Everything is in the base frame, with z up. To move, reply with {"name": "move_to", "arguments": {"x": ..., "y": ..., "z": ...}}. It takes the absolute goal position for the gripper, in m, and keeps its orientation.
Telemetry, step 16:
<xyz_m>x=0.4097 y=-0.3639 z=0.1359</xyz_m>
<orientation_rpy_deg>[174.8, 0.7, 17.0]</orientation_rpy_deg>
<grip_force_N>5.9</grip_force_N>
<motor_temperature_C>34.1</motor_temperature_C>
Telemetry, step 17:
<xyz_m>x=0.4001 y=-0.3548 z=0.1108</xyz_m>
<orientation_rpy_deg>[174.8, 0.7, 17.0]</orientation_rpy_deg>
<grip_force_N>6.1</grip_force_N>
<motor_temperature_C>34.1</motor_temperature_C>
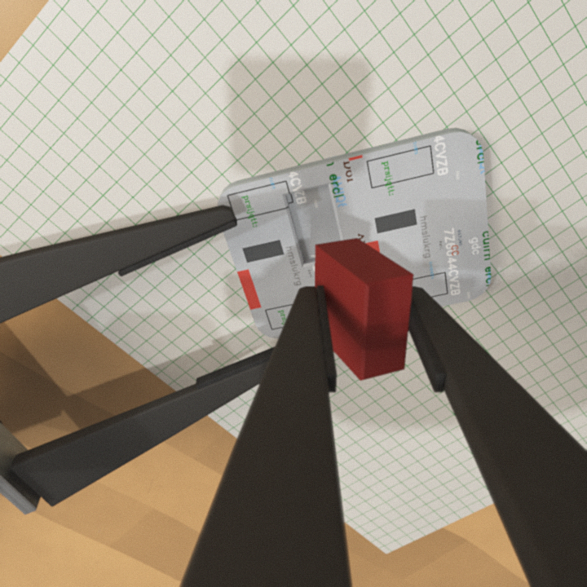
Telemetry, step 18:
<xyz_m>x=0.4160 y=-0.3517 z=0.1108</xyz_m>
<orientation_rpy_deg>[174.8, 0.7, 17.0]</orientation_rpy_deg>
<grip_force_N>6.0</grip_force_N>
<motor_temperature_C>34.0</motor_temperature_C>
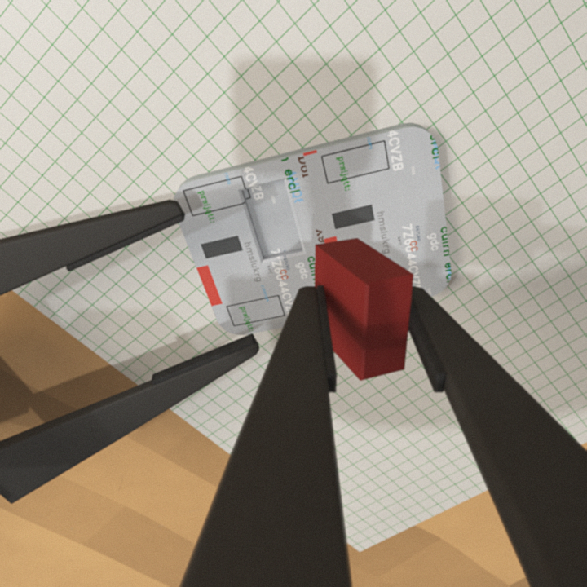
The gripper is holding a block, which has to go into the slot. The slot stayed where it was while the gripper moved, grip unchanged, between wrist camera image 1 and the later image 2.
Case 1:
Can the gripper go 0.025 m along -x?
{"name": "move_to", "arguments": {"x": 0.3910, "y": -0.3517, "z": 0.1108}}
